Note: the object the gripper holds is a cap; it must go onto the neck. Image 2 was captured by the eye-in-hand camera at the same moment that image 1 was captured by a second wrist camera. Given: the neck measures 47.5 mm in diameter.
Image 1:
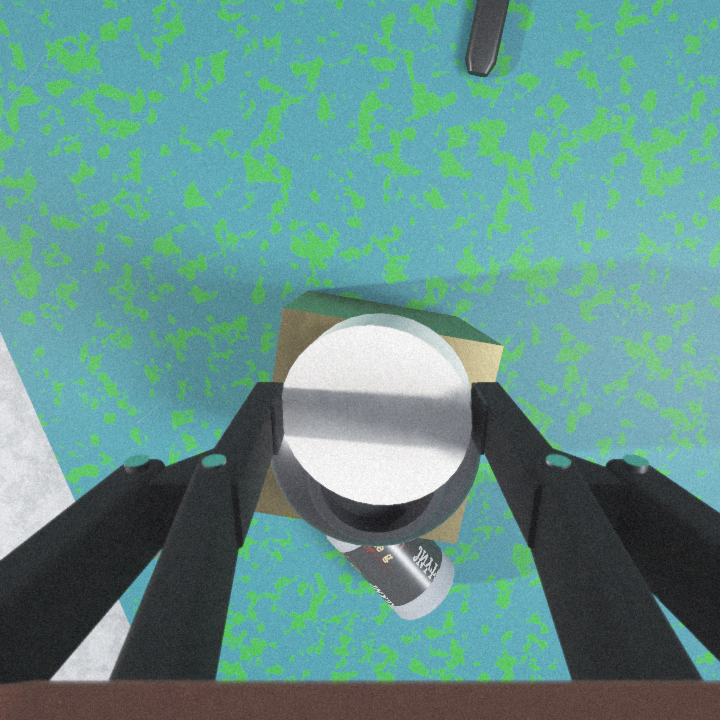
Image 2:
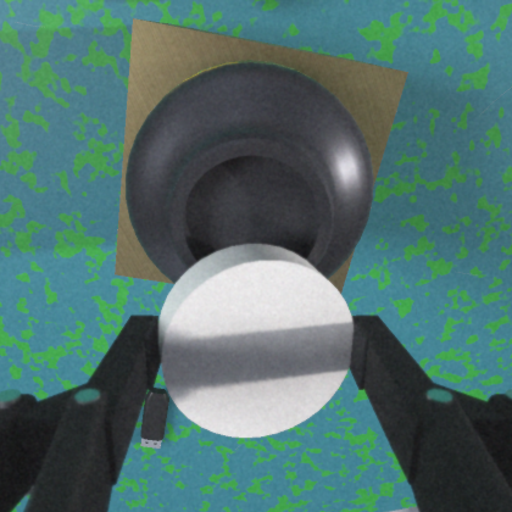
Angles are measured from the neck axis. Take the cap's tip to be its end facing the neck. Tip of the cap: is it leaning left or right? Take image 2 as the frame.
Left.
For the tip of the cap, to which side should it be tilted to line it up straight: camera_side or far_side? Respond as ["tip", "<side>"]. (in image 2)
["tip", "camera_side"]
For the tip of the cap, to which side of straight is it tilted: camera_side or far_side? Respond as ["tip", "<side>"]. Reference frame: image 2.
["tip", "far_side"]
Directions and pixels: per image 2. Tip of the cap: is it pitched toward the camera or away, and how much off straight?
Away, 5°
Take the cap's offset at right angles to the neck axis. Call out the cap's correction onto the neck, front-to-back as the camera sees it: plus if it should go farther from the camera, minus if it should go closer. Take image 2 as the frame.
-30.2 mm
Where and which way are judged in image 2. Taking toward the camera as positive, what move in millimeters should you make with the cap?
30.2 mm
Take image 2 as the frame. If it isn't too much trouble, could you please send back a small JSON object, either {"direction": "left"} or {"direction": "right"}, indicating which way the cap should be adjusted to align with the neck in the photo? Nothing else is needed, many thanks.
{"direction": "right"}
